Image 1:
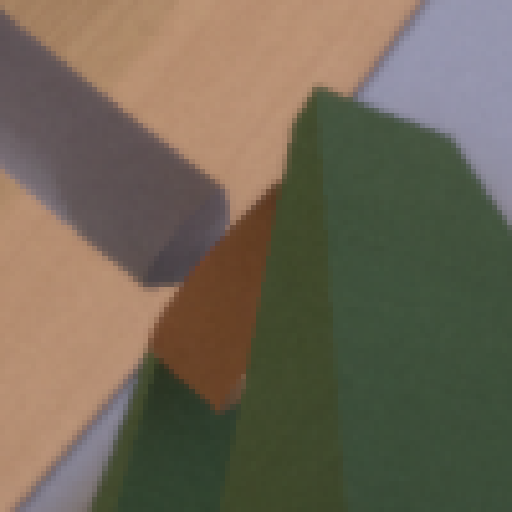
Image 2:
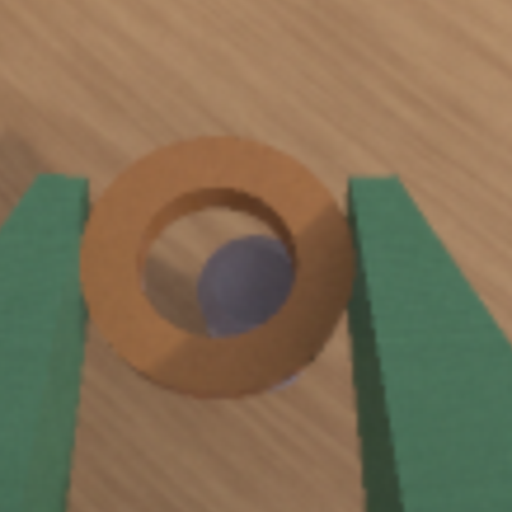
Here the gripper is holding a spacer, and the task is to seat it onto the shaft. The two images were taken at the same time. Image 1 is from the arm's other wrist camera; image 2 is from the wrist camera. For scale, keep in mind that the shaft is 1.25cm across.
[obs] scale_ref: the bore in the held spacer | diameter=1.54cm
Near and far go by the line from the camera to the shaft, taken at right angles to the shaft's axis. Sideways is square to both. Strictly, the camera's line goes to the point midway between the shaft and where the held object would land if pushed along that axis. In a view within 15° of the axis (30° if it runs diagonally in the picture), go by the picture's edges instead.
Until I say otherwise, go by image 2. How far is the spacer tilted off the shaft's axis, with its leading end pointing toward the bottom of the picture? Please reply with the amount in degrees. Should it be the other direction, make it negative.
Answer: -2.6

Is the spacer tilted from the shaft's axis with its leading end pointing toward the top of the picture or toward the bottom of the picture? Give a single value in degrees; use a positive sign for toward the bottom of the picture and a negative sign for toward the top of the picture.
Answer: -2.6

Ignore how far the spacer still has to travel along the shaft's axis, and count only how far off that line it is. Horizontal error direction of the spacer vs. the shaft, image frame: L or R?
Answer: L

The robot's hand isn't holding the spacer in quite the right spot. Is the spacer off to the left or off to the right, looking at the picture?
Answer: It's off to the left.

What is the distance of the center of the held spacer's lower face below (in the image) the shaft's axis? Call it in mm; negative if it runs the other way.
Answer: 0.0

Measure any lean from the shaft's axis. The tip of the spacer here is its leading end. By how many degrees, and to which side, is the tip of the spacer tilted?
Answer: 2.7° to the left

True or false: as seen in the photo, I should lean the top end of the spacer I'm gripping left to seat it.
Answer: True

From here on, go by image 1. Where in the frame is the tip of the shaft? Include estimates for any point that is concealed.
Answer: [202, 251]

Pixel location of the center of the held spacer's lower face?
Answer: [245, 246]

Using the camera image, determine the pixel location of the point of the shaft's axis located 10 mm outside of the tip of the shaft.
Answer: [287, 314]

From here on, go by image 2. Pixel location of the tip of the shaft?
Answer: [255, 285]

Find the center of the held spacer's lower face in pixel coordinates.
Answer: [217, 278]

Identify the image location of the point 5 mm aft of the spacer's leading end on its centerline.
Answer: [217, 268]

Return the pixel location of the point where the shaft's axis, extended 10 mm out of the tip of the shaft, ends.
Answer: [252, 262]

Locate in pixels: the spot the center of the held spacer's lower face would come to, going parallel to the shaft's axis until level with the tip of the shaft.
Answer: [219, 285]

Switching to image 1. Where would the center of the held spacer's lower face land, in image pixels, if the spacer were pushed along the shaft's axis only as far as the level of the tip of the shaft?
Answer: [217, 225]

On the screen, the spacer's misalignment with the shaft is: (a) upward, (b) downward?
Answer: (a) upward

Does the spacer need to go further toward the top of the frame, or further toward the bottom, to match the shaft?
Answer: Further toward the bottom
